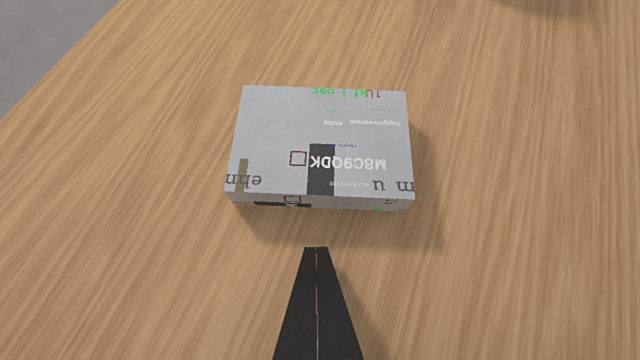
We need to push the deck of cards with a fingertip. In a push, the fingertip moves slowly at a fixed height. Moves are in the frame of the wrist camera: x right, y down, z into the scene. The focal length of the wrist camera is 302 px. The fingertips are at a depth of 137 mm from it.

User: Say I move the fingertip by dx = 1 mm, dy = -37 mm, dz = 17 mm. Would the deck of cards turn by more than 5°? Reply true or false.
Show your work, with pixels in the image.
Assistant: The push goes from (316, 254) to (318, 174).
In the image, it goes mostly up.
The center of mass is at (321, 146).
The push's line passes through the center of mass.
Pushing up, through the center of mass, slides it with almost no turn.
Answer: false

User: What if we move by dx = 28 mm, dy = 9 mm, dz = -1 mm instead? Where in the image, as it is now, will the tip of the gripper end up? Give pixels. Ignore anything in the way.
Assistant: (377, 275)
